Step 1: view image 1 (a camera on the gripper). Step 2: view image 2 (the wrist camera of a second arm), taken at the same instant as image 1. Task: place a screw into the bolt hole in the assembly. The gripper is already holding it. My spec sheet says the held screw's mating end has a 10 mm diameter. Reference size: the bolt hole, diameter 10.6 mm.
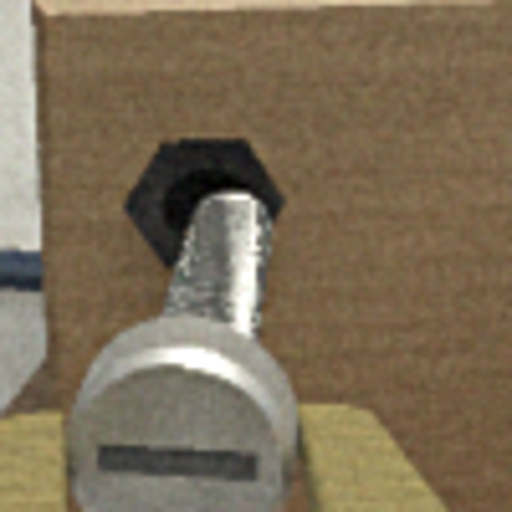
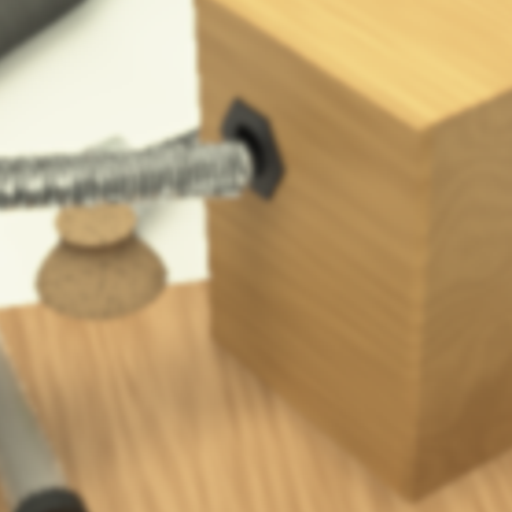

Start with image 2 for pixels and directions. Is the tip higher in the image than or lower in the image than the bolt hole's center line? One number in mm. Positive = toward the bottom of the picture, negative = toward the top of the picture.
2.3
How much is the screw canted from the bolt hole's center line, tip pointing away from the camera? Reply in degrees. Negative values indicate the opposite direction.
1
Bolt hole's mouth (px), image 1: [204, 206]
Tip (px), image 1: [232, 230]
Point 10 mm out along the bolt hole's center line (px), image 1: [211, 249]
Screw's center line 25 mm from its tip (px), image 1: [215, 300]
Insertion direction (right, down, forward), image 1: [-0.02, -0.41, 0.91]
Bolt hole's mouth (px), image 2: [249, 150]
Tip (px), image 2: [238, 169]
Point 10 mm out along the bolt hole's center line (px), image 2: [206, 169]
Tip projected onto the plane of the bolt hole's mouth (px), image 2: [258, 160]
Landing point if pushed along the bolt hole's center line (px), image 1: [228, 210]
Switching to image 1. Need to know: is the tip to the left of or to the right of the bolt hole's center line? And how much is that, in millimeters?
2.8 mm right
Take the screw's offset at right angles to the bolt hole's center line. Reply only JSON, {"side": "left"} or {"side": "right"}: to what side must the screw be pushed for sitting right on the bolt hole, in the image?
{"side": "left"}
